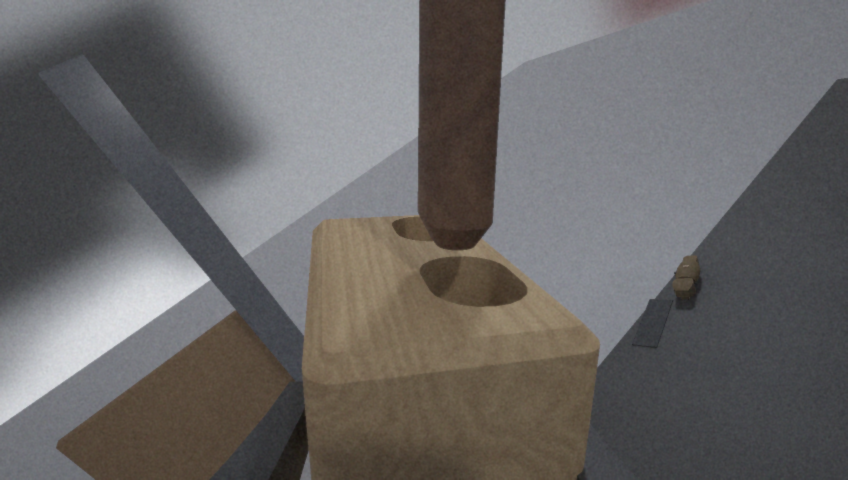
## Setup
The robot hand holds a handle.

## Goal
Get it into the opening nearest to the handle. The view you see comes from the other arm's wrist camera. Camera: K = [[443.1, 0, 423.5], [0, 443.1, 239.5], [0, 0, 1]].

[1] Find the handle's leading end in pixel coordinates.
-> (452, 241)
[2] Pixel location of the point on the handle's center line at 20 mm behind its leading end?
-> (456, 109)
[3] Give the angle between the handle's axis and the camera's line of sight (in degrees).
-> 73
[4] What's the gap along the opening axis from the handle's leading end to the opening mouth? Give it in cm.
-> 0.48 cm
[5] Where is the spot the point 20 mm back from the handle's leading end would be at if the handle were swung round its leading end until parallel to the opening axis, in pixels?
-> (455, 109)
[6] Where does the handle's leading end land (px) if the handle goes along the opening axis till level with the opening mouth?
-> (451, 269)
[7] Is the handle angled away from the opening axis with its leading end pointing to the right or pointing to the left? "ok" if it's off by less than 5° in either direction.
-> ok
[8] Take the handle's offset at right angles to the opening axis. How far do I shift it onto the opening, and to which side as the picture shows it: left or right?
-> 3.0 mm to the right
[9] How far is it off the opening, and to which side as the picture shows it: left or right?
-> 3.0 mm to the left
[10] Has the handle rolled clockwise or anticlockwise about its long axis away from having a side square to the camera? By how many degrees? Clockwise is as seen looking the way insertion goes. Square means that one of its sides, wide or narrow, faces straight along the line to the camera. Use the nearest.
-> 15° anticlockwise
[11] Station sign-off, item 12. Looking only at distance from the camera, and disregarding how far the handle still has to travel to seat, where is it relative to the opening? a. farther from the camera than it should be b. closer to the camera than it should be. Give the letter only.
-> a
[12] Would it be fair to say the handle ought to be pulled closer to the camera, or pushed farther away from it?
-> pulled
